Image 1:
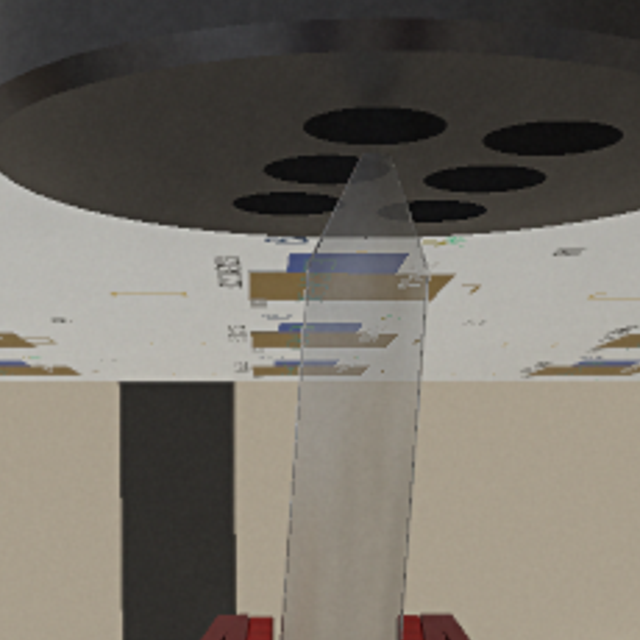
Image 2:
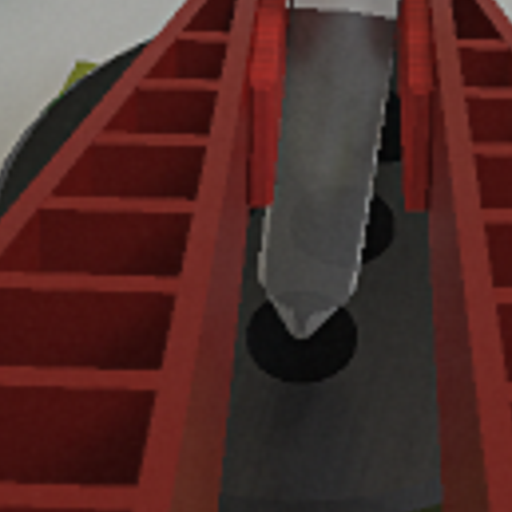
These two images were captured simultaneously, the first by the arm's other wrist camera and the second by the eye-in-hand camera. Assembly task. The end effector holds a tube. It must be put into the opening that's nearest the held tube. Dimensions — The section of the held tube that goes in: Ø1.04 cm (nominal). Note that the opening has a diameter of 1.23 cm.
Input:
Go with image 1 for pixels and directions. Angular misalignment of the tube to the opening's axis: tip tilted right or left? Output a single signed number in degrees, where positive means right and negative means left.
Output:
5

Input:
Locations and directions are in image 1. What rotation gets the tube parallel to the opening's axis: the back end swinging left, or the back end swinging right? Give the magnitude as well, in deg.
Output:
5° right

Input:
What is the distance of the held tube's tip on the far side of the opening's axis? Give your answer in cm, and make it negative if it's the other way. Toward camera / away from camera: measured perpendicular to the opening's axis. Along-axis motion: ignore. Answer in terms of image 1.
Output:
-0.10
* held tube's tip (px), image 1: (376, 156)
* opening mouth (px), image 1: (375, 127)
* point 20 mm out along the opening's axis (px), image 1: (376, 364)
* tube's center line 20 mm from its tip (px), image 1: (359, 394)
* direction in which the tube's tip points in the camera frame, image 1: [0.07, -1.00, -0.03]
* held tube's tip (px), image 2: (300, 328)
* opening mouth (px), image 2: (301, 336)
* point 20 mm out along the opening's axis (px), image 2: (303, 213)
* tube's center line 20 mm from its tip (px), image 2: (317, 205)
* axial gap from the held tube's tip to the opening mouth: 0.27 cm
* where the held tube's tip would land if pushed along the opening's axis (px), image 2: (300, 344)
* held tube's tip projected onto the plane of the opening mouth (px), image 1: (376, 123)
